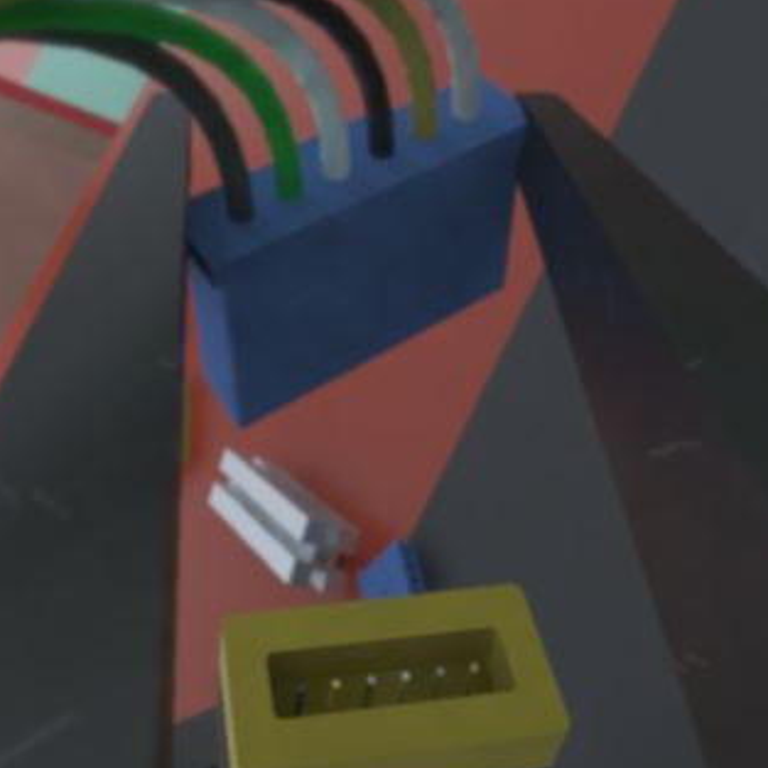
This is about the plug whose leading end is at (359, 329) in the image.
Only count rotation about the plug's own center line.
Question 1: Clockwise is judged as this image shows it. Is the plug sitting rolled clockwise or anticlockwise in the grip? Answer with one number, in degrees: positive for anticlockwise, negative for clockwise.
+28
